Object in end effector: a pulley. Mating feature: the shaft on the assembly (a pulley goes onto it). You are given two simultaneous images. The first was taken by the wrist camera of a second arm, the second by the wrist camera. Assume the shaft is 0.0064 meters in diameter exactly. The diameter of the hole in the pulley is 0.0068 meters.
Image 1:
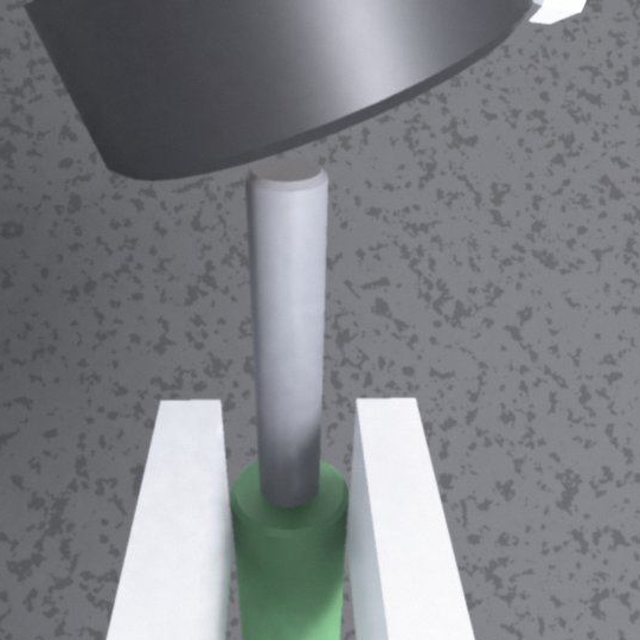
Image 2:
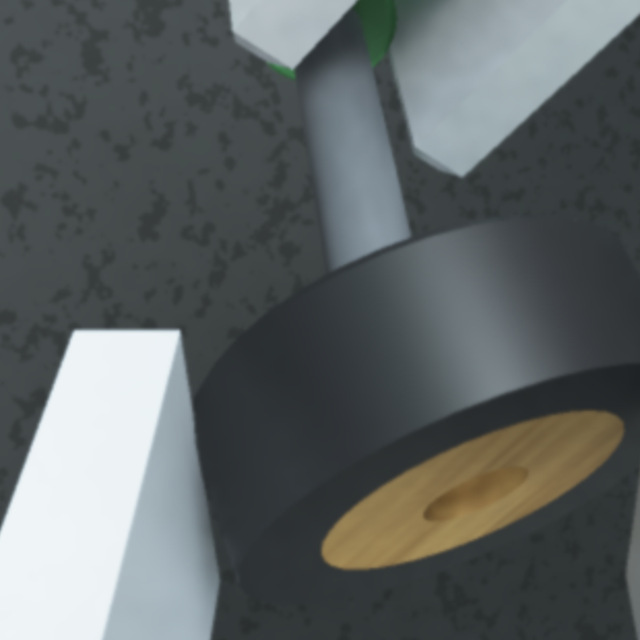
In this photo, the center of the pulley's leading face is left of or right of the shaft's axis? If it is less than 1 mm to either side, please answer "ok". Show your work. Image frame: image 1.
Leading end at [309, 84], shaft at [286, 169]
Gap along the axis ≈ 6.8 mm
Pushed straight on, it lands at [308, 185]
Its miss has a component of 22.0 px right
Scale that way ≈ 13.37 px/mm
Offset = 22.0 / 13.37 = 1.6 mm
Final answer: right
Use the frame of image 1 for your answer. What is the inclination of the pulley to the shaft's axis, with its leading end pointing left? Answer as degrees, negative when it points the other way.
-20
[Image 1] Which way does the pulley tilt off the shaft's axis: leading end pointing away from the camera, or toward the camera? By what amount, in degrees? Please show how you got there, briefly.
If it were straight, the pulley would be seen about 77° from end-on
It's seen about 79° from end-on
Its back end leans 79 - 77 = 2° away from the camera, so its leading end points toward the camera
Final answer: toward, 2°
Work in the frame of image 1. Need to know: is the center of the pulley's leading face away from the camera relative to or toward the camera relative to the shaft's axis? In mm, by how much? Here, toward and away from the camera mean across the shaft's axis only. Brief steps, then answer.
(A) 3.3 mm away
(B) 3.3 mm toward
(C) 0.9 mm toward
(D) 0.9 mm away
Image 1: leading end at [309, 84], shaft at [286, 169]
Image 2: leading end at [412, 349], shaft at [380, 311]
Let g be the gap along the axis, d the offset away from image 1's camera, and s the offset to the right in image 1
s ≈ 1.6 mm
In image 1 it looks 5.3 mm out along the axis: 0.95 g + 0.33 d - 0.01 s = 5.3
In image 2 it looks 1.5 mm across the axis (right is positive): -0.76 d - 0.65 s = 1.5
Solving: g = 6.8 mm, d = -3.3 mm
Final answer: B
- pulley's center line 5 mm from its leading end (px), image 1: [283, 3]
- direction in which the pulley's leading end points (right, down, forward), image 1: [0.34, 0.76, 0.56]
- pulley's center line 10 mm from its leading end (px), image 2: [474, 491]
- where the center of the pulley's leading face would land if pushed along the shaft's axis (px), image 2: [396, 272]
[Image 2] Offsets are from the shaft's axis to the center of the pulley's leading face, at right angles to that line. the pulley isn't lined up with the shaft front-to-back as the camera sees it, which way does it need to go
back, away from the camera
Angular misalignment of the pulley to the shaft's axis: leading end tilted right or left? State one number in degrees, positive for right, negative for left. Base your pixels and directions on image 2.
-11
